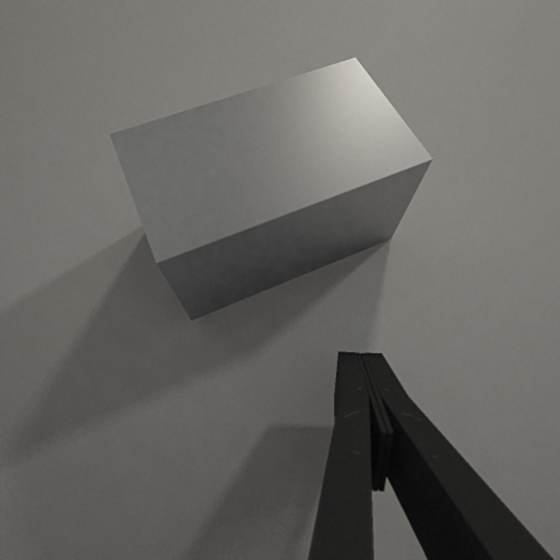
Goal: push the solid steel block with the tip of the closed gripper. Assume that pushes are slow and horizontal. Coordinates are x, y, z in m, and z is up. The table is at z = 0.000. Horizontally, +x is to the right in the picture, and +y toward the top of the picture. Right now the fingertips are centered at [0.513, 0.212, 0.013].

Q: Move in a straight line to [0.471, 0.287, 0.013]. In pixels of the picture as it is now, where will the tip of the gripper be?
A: [233, 182]

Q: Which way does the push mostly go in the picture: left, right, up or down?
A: up

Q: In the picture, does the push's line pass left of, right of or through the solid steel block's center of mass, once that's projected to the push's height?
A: Left of it

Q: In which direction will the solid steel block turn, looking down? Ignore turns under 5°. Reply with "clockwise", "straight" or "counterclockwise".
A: clockwise

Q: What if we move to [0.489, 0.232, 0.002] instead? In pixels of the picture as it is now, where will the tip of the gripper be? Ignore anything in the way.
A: [281, 327]

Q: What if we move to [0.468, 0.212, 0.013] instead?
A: [214, 376]

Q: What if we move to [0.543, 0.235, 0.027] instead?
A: [453, 292]
